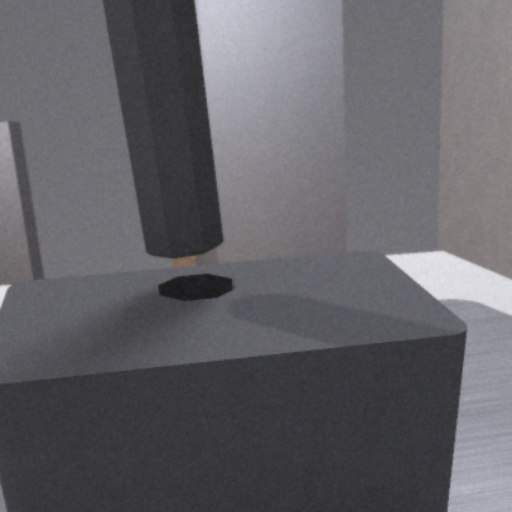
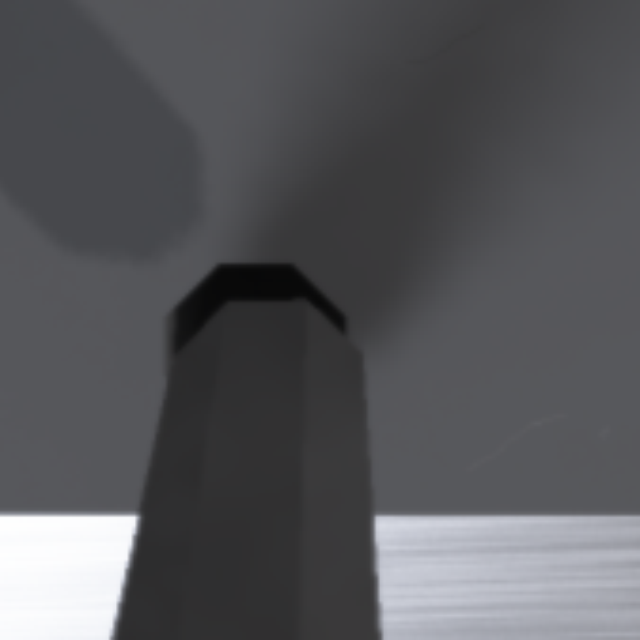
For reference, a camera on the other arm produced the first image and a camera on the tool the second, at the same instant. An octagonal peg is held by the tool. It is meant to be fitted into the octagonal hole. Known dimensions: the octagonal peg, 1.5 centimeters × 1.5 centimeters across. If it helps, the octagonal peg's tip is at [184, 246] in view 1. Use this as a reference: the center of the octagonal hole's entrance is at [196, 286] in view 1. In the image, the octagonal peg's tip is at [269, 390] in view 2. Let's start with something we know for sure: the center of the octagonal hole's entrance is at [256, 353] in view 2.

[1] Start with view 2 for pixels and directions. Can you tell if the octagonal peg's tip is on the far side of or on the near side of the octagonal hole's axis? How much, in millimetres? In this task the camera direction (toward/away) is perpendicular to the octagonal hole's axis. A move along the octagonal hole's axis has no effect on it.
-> 0.6 mm to the near side
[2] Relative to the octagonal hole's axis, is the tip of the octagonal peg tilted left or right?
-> Left
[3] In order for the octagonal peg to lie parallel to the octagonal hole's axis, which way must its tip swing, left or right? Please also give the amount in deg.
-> 3.5° right
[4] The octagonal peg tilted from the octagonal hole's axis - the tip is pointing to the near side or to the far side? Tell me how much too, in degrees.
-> 1.0° to the far side
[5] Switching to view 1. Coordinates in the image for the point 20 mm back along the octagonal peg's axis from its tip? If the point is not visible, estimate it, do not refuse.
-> [168, 141]
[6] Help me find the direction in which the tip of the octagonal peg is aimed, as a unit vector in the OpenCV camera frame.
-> [0.10, 0.88, 0.47]
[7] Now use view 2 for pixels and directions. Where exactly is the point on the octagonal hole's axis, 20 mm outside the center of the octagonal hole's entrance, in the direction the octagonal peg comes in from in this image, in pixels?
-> [229, 450]
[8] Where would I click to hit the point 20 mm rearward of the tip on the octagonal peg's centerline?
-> [261, 498]
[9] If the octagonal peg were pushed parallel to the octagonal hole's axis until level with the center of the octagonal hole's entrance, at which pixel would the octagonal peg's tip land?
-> [278, 352]
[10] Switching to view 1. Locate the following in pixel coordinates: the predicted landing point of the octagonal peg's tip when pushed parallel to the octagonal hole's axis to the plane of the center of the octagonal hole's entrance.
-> [187, 287]
